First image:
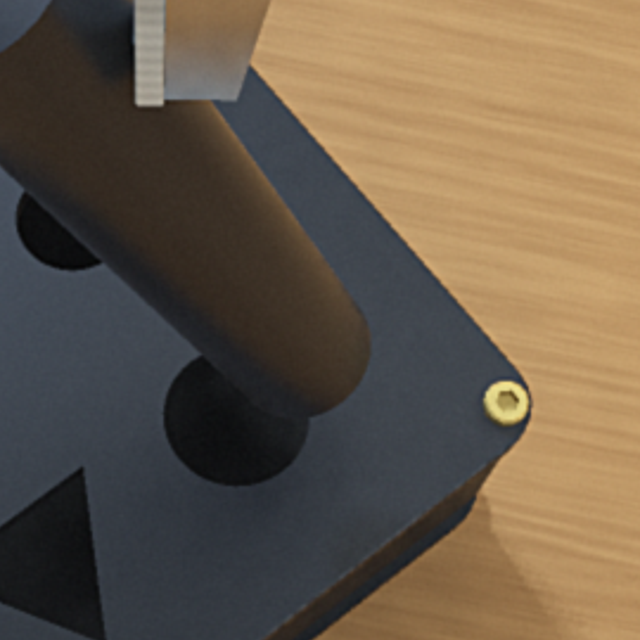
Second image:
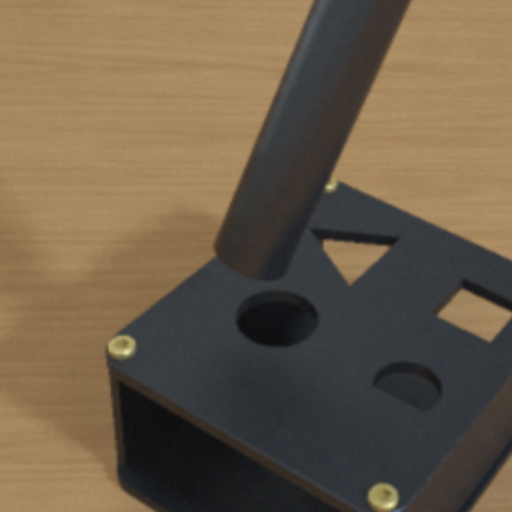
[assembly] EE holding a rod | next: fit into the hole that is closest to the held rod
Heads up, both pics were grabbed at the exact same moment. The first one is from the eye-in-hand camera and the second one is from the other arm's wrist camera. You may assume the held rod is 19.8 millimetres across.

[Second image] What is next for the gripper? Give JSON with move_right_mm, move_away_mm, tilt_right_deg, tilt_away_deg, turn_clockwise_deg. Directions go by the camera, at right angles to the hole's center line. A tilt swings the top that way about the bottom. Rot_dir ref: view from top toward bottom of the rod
{"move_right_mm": 7.2, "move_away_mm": 3.7, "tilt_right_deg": -19, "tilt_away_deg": -8, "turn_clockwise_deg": 0}
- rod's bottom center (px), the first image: [301, 349]
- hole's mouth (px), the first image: [236, 415]
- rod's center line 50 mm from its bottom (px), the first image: [180, 212]
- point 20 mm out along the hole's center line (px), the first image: [242, 371]
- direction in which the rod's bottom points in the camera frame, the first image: [0.31, 0.22, 0.92]
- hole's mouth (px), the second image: [277, 318]
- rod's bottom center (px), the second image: [251, 256]
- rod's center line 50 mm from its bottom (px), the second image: [326, 83]
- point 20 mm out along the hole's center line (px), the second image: [279, 260]
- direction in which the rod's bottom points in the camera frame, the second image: [-0.40, 0.79, 0.46]
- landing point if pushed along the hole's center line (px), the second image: [249, 326]
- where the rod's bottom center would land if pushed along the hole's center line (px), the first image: [288, 406]

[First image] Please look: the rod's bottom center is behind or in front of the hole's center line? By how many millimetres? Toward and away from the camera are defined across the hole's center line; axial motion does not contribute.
behind, 3.0 mm
